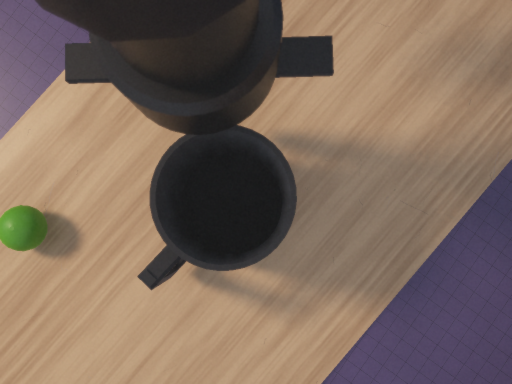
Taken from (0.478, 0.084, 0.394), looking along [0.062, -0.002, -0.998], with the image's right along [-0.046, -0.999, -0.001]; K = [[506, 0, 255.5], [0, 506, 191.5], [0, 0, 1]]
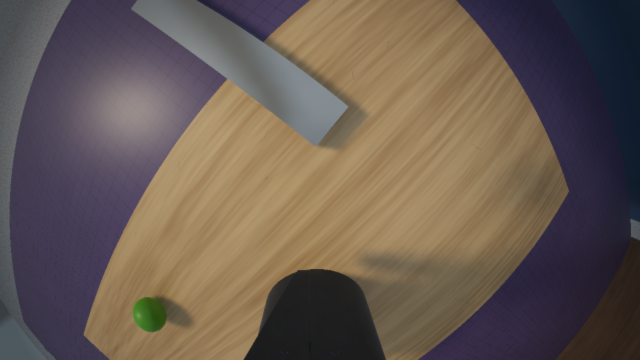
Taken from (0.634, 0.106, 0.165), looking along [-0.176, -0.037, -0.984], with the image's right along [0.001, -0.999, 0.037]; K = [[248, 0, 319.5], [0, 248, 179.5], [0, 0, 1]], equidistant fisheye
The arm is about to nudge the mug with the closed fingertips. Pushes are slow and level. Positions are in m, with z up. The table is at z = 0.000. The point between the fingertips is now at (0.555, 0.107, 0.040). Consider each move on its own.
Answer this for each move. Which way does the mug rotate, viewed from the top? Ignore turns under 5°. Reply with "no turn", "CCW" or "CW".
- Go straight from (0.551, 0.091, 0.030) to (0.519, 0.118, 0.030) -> CCW
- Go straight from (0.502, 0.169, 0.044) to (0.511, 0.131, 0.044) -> CW
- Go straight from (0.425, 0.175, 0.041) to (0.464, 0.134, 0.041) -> no turn
